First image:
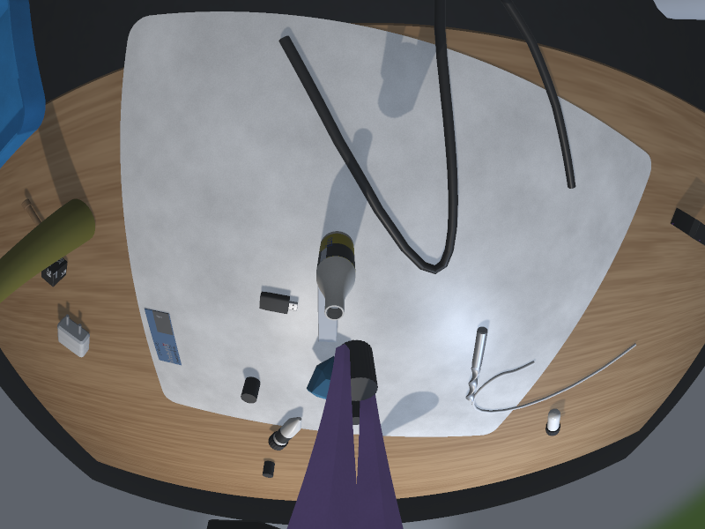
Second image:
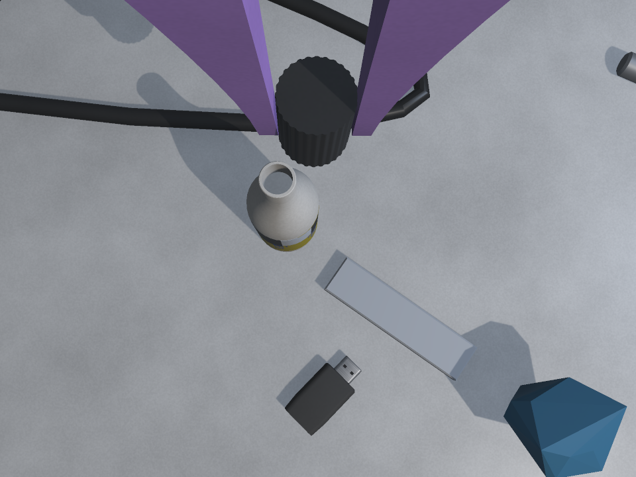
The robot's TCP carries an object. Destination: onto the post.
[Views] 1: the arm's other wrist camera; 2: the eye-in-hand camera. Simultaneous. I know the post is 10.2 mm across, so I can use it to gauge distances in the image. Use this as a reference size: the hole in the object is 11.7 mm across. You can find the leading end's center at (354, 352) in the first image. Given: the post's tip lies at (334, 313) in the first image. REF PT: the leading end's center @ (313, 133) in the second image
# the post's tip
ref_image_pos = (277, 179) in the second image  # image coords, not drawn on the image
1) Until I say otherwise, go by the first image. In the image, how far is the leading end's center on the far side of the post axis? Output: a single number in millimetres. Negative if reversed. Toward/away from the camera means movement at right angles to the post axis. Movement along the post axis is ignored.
5.0
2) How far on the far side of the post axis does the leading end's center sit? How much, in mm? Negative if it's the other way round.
5.0
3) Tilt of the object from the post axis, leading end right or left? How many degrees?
2 deg left
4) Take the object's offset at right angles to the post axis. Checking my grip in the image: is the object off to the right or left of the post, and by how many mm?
Right, 9.8 mm
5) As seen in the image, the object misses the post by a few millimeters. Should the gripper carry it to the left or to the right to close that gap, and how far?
To the left, 9.8 mm
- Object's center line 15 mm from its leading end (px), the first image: (357, 376)
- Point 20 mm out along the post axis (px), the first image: (333, 340)
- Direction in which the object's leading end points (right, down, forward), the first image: [-0.06, -0.49, 0.87]
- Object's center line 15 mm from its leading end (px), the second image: (315, 109)
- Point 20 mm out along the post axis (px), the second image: (272, 160)
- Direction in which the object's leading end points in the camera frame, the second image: [-0.04, 0.16, 0.99]
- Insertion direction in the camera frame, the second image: [-0.02, 0.12, 0.99]
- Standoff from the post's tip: 23.2 mm
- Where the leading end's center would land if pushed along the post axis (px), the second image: (312, 159)
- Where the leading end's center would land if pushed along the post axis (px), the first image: (353, 320)
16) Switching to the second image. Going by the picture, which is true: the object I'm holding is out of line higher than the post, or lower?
higher
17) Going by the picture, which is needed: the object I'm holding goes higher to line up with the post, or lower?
lower
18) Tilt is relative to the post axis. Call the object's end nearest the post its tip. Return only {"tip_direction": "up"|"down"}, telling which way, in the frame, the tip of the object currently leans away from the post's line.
{"tip_direction": "down"}
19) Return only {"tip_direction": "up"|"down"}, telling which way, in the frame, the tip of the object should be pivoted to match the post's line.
{"tip_direction": "up"}
